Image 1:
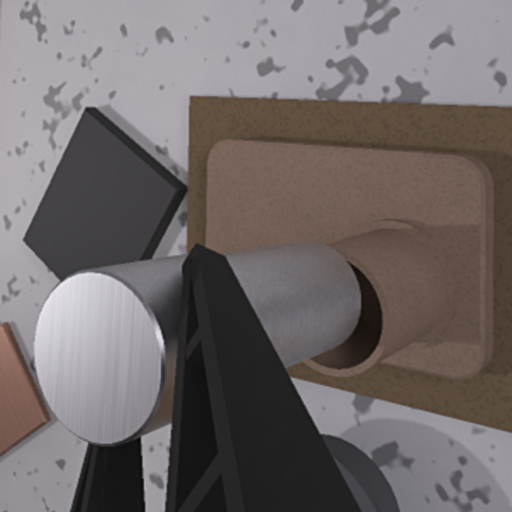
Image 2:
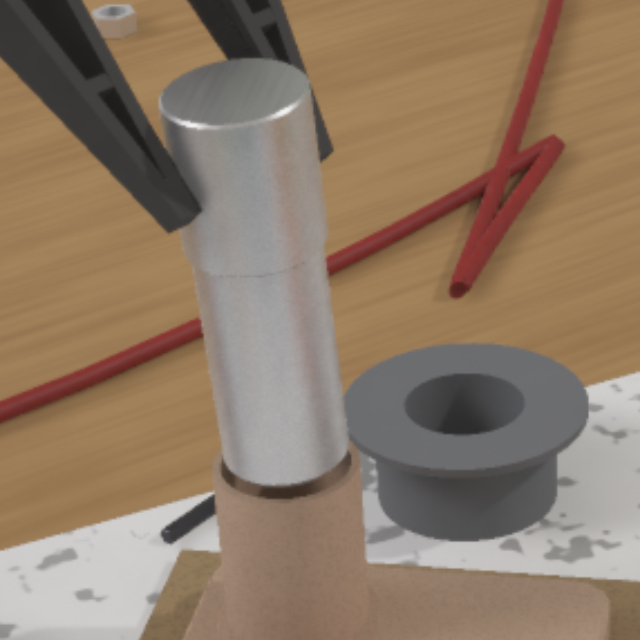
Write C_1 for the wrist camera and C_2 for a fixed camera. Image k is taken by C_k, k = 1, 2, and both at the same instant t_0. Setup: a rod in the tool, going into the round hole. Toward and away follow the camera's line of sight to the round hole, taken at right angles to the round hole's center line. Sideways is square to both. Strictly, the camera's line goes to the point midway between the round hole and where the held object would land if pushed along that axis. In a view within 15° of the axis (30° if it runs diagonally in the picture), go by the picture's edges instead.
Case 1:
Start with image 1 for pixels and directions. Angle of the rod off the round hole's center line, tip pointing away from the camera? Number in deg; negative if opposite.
4
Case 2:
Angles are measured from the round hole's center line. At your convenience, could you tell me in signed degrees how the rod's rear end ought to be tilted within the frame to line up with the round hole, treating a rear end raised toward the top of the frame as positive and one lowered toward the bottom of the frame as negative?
-2°
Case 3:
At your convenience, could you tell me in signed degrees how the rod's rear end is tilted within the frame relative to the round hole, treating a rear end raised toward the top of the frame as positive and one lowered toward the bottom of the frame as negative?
+2°
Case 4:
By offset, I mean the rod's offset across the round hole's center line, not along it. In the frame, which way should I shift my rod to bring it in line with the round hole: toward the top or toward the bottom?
bottom
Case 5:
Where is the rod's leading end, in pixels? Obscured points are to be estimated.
[314, 294]
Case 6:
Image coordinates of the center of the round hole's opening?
[329, 311]
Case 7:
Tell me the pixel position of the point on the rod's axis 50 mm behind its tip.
[183, 331]
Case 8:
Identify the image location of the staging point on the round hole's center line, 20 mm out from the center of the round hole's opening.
[283, 331]
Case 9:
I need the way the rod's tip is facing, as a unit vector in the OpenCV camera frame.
[0.58, 0.10, 0.81]
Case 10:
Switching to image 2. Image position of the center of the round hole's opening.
[285, 463]
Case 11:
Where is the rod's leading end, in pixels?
[287, 456]
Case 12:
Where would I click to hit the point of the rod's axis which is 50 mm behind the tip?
[252, 216]
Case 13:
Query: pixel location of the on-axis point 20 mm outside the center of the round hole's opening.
[278, 369]
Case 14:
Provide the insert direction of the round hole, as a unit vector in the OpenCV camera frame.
[0.06, 0.85, 0.52]
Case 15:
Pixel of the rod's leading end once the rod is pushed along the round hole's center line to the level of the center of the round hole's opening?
[289, 476]
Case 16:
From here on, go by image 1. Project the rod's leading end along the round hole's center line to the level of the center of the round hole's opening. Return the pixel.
[323, 290]
